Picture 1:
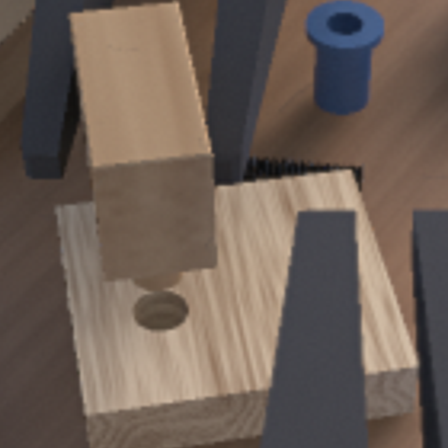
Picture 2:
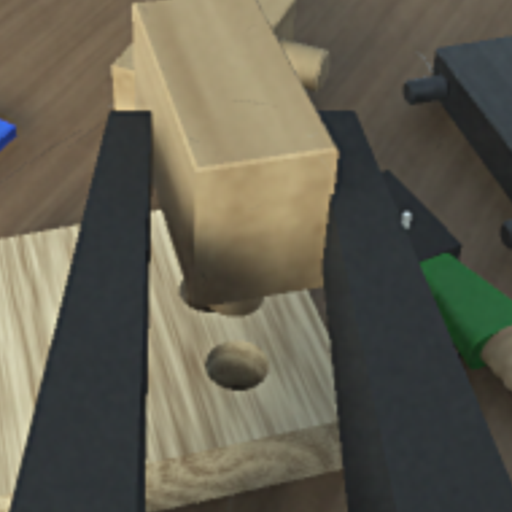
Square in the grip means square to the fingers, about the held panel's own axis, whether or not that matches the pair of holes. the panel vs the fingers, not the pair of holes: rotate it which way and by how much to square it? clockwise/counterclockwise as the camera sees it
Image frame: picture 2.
clockwise, 13°
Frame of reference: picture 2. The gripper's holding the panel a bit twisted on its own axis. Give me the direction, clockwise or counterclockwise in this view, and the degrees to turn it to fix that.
Clockwise, 13°
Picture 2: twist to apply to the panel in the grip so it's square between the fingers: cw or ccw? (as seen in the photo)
cw
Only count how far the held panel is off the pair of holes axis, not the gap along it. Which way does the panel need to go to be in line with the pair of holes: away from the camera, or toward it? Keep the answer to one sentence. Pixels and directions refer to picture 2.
It needs to go toward the camera.
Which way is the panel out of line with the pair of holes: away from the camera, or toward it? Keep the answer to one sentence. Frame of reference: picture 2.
It is out of line away from the camera.
